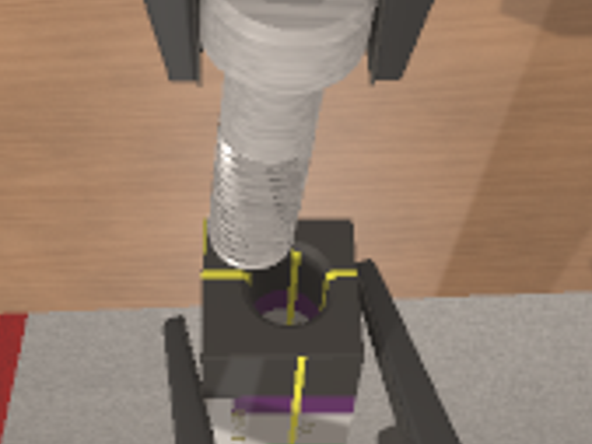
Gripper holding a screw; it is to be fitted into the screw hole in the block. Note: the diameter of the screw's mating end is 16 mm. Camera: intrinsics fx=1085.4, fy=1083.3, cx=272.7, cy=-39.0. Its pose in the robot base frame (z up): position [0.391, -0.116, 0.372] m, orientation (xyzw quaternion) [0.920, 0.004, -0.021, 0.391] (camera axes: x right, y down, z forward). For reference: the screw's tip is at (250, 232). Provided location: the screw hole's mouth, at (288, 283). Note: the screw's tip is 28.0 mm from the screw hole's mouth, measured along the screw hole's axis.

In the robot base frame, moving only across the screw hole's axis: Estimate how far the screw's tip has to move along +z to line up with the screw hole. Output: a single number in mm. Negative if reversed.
-5

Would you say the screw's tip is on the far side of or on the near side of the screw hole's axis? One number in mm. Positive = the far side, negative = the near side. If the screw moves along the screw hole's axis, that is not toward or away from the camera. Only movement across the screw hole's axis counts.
-6

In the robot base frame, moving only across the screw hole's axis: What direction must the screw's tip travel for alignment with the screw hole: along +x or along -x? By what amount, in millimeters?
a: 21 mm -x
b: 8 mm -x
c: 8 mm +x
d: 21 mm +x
c

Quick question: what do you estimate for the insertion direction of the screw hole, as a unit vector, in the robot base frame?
[-0.04, -1.00, 0.01]

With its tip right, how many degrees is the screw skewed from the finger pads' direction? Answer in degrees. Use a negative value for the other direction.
-4

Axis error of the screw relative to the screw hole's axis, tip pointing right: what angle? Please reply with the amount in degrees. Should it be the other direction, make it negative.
-3

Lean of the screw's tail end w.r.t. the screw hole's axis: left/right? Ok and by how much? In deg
right, 3°
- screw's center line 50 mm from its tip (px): (277, 58)
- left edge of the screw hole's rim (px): (248, 280)
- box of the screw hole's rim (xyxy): [248, 246, 329, 321]
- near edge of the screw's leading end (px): (247, 268)
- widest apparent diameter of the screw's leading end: 79 px
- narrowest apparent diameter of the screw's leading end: 70 px
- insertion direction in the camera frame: [-0.03, 0.70, 0.71]
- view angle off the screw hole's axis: 28°
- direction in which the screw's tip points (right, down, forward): [-0.09, 0.70, 0.71]
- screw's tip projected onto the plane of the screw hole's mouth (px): (248, 305)
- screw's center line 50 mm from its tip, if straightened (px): (257, 57)
